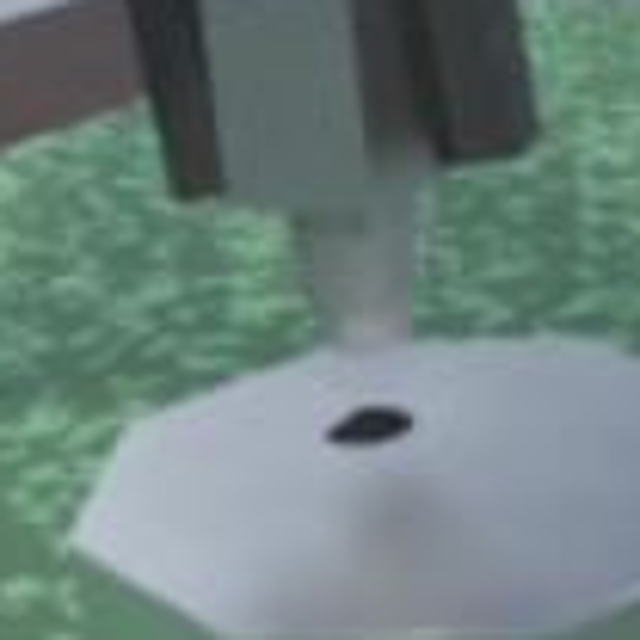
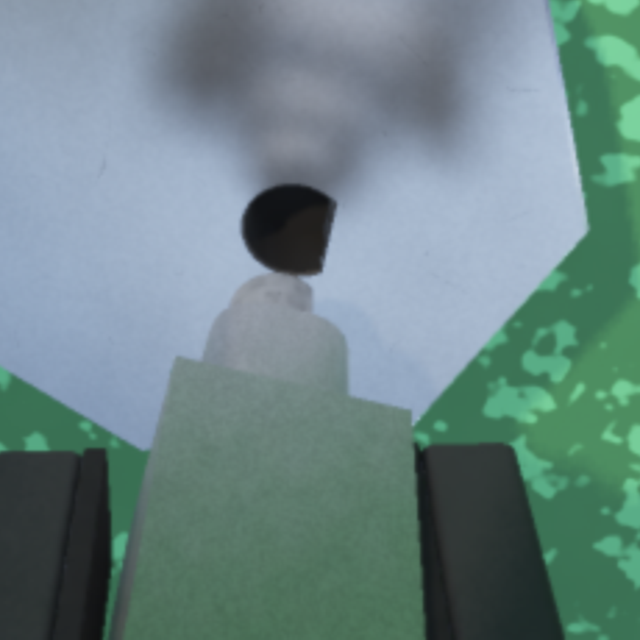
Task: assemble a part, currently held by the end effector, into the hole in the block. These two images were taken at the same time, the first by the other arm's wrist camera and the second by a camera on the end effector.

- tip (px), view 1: (371,343)
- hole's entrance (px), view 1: (366,425)
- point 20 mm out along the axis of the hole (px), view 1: (353,289)
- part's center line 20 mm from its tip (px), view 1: (353,202)
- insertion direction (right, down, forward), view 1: [0.08, 0.91, 0.40]
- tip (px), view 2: (277,310)
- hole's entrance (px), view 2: (294,231)
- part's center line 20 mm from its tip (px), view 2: (265,460)
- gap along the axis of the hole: 11.4 mm
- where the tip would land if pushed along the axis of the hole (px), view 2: (287,246)
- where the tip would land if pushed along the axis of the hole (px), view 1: (378,419)
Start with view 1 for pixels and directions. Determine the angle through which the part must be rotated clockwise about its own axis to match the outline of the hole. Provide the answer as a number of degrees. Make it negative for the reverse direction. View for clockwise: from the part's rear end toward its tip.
-3
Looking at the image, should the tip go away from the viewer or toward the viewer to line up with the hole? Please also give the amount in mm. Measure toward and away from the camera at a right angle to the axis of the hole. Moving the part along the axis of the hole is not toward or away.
1.8 mm toward
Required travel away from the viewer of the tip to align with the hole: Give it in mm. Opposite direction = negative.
-1.8
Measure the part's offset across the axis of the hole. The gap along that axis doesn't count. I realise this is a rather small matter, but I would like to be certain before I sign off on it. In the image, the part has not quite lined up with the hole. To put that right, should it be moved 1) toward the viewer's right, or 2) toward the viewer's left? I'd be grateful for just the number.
2
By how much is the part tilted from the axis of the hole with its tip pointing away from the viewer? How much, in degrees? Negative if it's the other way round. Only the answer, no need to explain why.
-4
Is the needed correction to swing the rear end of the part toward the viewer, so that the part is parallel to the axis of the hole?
yes
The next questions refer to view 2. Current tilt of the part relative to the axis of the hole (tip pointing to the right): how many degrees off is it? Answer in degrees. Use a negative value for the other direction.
-3
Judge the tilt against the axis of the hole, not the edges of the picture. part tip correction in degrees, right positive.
3
